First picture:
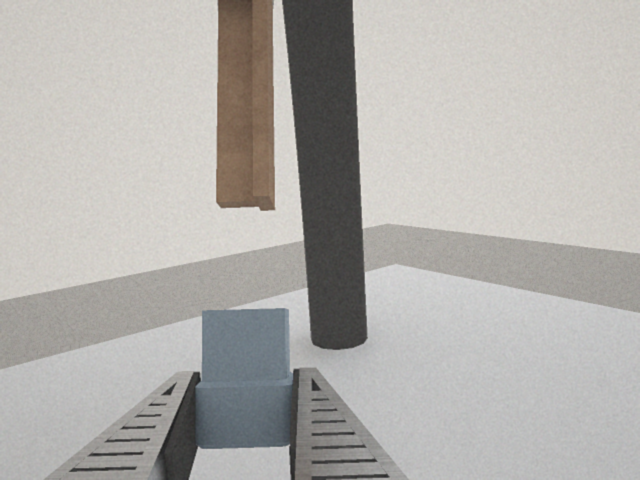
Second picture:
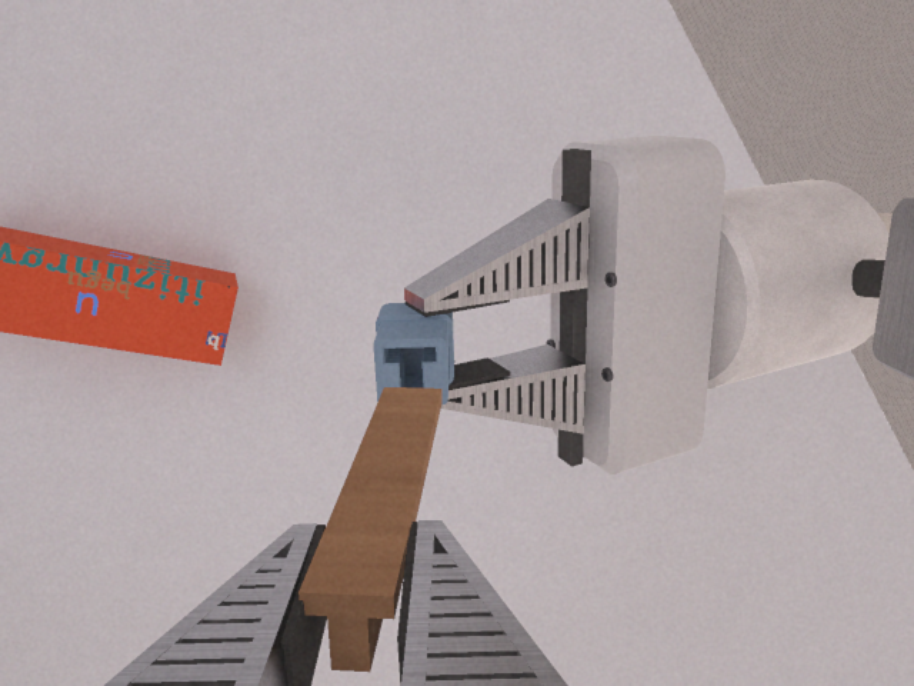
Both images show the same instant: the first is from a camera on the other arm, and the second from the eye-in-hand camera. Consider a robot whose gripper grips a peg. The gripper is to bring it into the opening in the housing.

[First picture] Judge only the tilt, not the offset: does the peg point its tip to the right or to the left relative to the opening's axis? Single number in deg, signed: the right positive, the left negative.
0

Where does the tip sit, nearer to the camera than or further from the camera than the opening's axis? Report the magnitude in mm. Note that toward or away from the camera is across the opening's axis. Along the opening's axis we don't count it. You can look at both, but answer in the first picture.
nearer, 3 mm

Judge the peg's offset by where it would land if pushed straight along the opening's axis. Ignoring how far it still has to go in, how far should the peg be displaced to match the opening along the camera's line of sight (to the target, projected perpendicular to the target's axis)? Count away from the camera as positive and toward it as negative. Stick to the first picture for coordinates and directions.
+3 mm

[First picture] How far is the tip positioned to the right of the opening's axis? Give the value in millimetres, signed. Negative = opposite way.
-1

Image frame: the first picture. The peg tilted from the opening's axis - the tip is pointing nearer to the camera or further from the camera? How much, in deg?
nearer, 3 degrees

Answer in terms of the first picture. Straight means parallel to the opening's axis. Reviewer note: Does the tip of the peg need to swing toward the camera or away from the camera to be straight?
The tip needs to swing 3° away from the camera.
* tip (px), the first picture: (245, 204)
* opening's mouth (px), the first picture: (248, 309)
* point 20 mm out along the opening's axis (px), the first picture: (247, 237)
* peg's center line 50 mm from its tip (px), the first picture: (245, 40)
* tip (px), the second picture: (413, 414)
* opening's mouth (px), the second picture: (411, 372)
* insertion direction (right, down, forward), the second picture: [0.01, -0.33, 0.94]
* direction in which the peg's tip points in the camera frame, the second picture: [0.07, -0.34, 0.94]
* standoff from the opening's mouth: 29 mm
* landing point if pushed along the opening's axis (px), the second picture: (419, 373)
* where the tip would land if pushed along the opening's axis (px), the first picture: (246, 309)

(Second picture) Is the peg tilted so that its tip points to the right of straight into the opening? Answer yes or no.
yes
